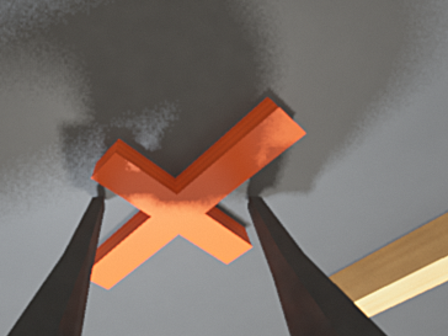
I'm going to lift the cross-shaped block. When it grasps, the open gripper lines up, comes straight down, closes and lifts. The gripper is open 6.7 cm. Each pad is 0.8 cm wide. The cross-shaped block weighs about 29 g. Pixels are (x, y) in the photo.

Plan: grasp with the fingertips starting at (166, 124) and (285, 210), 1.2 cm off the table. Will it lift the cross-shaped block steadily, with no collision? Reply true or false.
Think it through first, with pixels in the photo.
Way in: clear.
Between the pads: nothing. They close 0.2 cm short of it.
Answer: false
